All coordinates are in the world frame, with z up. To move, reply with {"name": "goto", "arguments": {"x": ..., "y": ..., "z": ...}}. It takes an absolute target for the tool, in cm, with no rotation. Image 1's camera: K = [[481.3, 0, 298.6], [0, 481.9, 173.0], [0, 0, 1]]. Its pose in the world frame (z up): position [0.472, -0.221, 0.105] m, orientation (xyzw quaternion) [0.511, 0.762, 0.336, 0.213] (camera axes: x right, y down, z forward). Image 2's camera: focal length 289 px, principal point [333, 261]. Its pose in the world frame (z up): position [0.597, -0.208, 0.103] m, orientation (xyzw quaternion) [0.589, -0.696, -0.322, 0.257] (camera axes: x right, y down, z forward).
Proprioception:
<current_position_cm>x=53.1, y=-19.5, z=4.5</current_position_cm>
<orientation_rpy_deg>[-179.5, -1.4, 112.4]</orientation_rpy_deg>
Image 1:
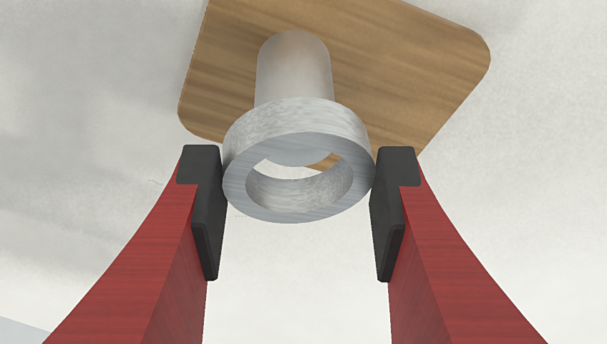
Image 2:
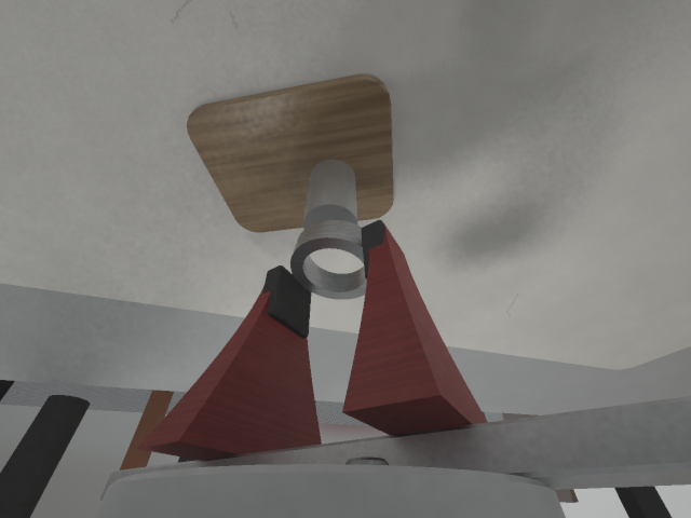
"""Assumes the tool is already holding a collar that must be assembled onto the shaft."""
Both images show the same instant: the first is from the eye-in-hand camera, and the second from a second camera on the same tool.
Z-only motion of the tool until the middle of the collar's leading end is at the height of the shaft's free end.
{"name": "goto", "arguments": {"x": 53.1, "y": -19.5, "z": 3.7}}
